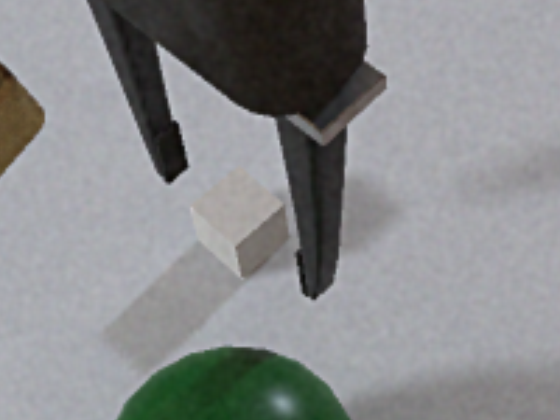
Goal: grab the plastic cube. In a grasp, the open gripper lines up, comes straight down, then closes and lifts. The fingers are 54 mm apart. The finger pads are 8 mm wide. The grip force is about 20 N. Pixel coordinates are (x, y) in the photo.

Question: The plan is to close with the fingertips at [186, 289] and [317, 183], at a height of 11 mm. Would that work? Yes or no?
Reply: Yes
